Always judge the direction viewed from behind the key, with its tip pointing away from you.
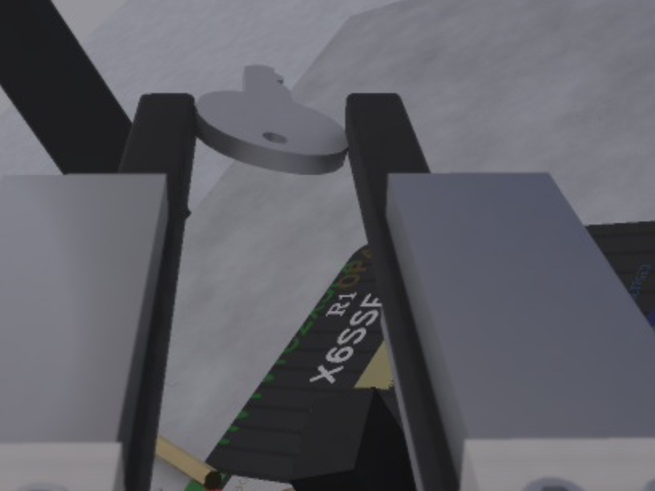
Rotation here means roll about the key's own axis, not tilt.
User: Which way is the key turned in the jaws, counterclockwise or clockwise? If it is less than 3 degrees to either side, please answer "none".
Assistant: clockwise
